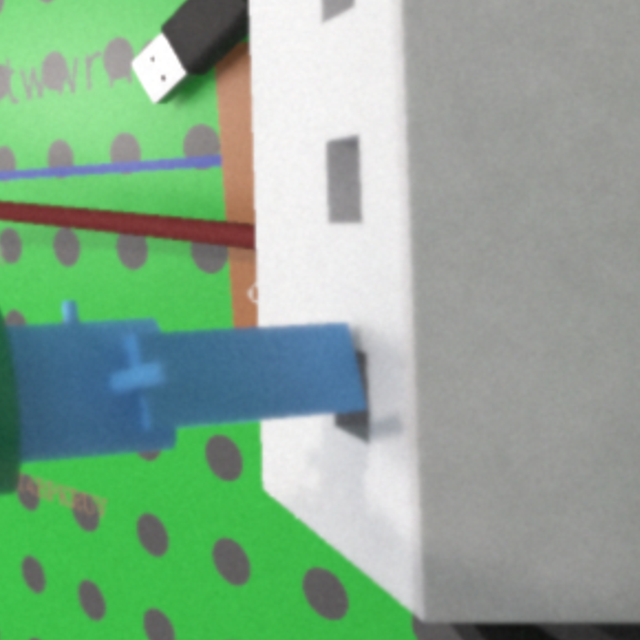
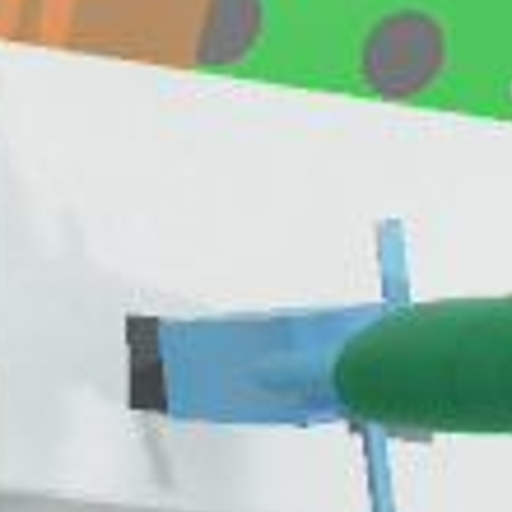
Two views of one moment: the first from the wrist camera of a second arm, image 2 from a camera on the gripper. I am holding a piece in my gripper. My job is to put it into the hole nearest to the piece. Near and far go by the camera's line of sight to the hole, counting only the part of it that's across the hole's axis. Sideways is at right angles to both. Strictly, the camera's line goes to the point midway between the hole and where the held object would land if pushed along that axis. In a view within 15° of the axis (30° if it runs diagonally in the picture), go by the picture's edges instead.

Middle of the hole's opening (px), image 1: (350, 391)
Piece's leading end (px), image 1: (331, 370)
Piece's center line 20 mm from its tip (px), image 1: (79, 388)
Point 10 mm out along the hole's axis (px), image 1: (212, 391)
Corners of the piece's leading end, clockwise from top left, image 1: (297, 334), (349, 321), (368, 409), (313, 416)
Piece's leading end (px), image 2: (205, 364)
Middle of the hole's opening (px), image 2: (173, 366)
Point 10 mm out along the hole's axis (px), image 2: (254, 318)
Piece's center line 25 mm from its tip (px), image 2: (435, 364)
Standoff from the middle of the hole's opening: 1 mm
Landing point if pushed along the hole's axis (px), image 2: (194, 370)
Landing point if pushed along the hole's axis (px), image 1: (349, 370)
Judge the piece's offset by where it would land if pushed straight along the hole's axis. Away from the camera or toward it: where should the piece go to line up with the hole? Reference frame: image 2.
Toward it
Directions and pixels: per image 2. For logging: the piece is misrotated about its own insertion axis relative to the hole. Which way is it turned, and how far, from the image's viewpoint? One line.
counterclockwise 14 degrees
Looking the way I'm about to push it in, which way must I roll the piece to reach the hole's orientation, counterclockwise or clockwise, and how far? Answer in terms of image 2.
Clockwise, 14°.
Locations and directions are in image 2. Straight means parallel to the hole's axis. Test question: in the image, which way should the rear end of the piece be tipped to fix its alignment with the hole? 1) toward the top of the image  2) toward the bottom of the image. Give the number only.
1
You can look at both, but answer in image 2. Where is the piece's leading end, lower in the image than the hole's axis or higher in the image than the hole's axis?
Lower
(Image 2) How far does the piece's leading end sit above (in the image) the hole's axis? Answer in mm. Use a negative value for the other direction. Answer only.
-1
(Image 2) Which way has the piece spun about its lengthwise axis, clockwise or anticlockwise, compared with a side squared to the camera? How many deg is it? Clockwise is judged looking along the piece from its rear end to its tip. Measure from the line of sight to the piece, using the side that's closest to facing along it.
Anticlockwise, 8°
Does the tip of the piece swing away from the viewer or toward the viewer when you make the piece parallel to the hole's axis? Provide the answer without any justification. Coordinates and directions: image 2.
Toward
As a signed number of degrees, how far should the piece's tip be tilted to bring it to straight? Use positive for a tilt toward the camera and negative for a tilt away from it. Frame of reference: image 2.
+10°
